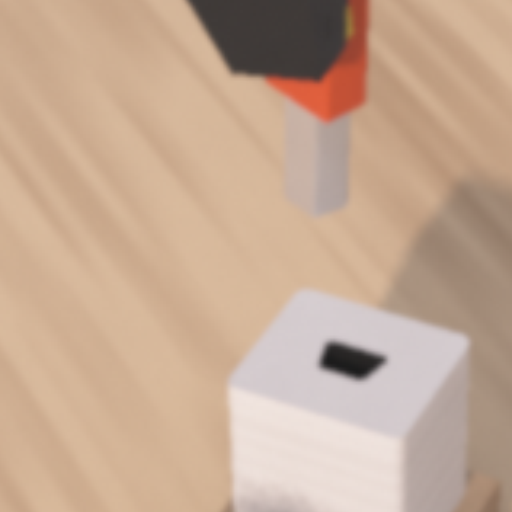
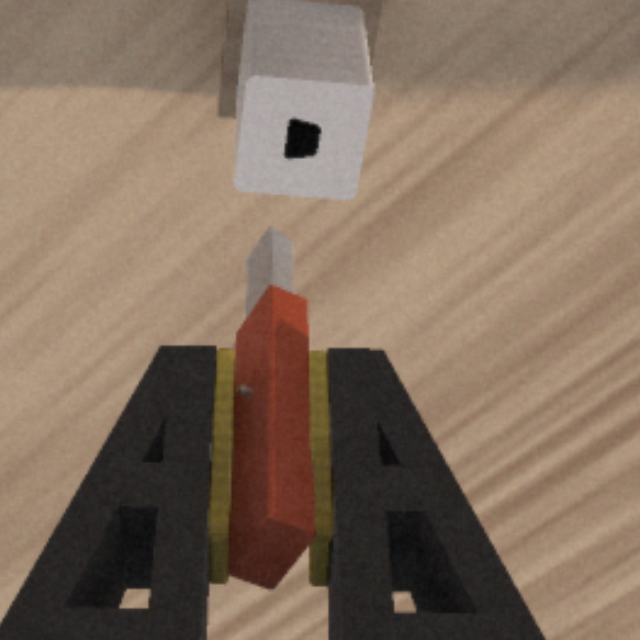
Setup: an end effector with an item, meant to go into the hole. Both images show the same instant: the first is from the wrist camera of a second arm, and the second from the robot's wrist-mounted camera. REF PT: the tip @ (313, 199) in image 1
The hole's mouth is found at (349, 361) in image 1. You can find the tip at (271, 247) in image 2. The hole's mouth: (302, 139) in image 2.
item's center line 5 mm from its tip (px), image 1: (314, 134)
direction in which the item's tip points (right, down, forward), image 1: [0.00, 0.72, 0.69]
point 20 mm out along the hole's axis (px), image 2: (310, 304)
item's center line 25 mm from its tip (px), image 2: (271, 503)
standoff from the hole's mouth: 10.0 mm
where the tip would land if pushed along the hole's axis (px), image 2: (270, 170)
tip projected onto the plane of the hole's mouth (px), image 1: (315, 324)
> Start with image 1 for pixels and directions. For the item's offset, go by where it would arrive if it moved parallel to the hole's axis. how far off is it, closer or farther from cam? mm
farther, 3.8 mm
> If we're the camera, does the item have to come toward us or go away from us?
toward us
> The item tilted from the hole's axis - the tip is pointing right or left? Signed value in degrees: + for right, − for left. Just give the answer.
-2
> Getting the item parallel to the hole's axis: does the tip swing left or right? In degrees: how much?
right, 2 degrees
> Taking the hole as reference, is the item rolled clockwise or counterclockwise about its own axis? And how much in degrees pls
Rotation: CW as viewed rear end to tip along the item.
clockwise, 22 degrees
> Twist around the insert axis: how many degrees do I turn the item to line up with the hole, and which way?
22°, counterclockwise
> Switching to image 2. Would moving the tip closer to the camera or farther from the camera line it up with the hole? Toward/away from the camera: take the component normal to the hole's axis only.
closer
